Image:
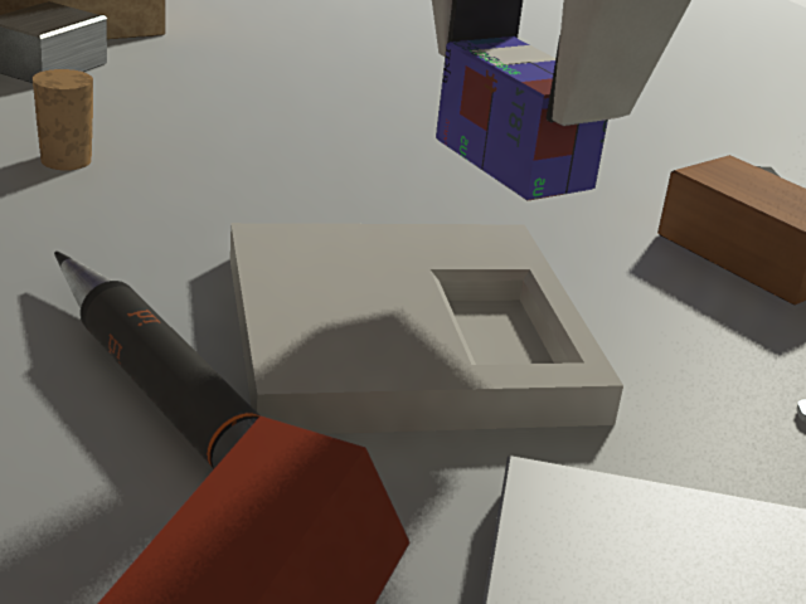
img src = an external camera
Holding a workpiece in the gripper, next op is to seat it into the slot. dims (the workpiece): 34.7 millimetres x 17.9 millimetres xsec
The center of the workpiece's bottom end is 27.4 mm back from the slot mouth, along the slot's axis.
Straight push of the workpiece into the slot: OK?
Not yet. Twist the workpiece 20.5 degrees clockwise, as seen from its rear end. Move the workpiece 2.8 mm to the right and 17.1 mm nearer to the camera. Then guide it straight in.

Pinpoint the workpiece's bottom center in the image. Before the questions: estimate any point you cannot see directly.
(512, 164)

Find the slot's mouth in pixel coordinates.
(503, 313)

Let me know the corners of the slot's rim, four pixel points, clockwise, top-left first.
(439, 273), (524, 273), (573, 358), (478, 359)

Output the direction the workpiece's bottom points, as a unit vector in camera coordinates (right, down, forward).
[-0.10, 0.87, 0.48]

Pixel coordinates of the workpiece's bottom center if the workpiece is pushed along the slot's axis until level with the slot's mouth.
(495, 276)

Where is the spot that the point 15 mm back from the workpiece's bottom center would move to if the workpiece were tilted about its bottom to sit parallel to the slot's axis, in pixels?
(522, 99)
